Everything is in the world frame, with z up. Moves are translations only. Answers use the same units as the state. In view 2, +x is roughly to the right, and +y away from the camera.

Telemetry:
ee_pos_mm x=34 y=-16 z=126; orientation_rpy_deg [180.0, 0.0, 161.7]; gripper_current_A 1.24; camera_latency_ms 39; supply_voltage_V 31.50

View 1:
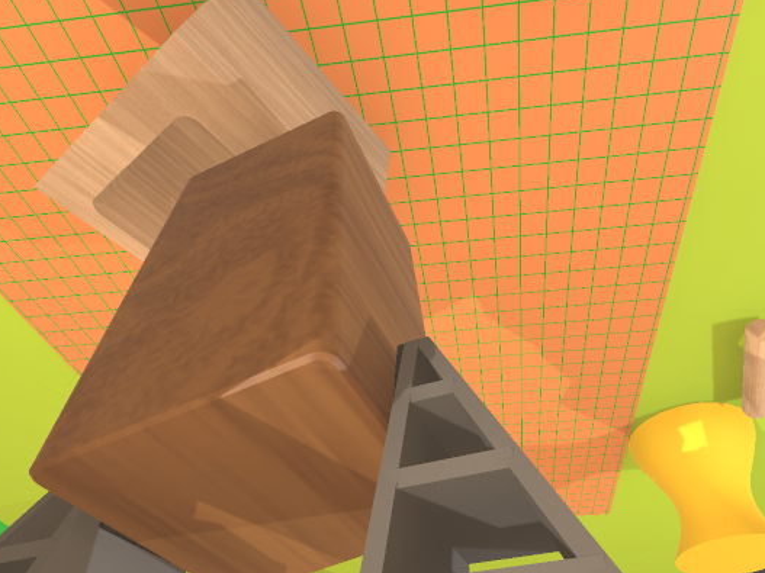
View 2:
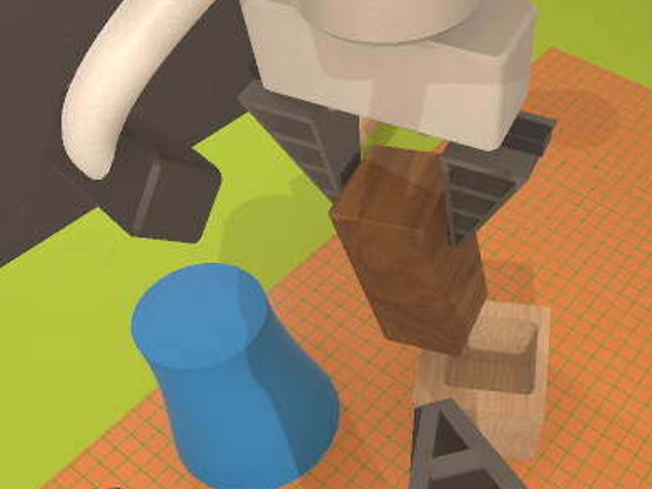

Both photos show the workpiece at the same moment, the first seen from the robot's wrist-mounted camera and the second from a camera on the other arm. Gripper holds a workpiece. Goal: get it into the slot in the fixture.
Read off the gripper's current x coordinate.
34
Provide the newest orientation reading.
[180.0, 0.0, 161.7]
